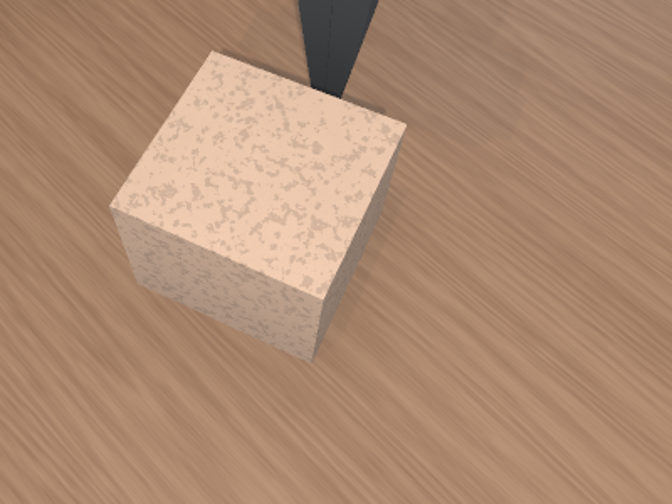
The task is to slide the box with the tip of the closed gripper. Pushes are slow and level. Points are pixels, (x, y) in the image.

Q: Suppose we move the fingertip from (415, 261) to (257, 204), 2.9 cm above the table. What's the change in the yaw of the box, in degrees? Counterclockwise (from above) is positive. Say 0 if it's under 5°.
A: 0
